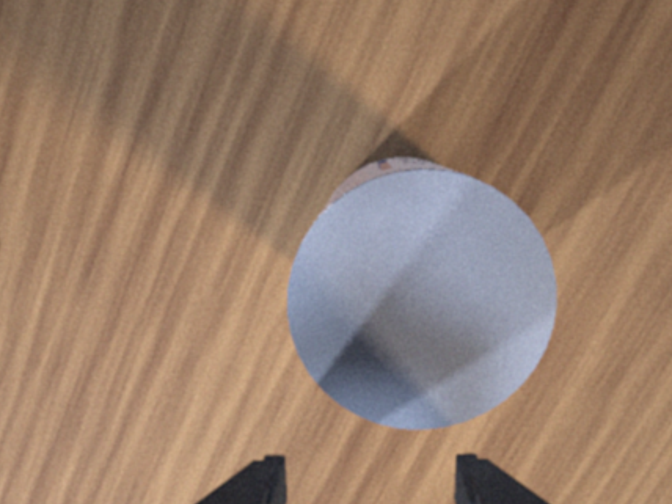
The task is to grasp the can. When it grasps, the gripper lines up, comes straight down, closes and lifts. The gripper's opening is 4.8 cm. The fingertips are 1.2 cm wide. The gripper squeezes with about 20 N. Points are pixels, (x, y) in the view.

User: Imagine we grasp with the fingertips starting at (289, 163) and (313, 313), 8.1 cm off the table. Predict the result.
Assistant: A finger hits the can on the way in.
